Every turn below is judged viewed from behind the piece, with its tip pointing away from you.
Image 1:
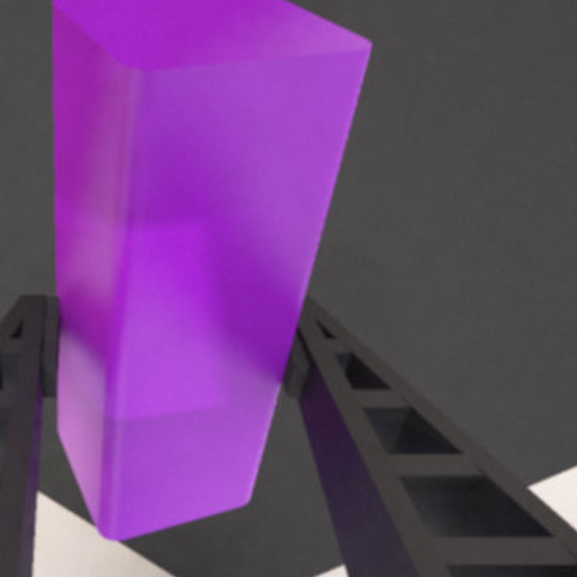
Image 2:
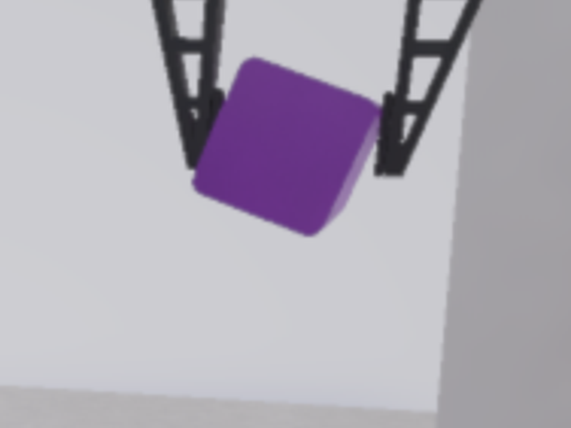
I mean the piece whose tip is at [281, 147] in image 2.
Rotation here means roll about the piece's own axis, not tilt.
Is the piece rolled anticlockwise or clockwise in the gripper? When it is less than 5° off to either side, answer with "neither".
anticlockwise

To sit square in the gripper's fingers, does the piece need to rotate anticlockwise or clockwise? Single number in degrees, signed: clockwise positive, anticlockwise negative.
18
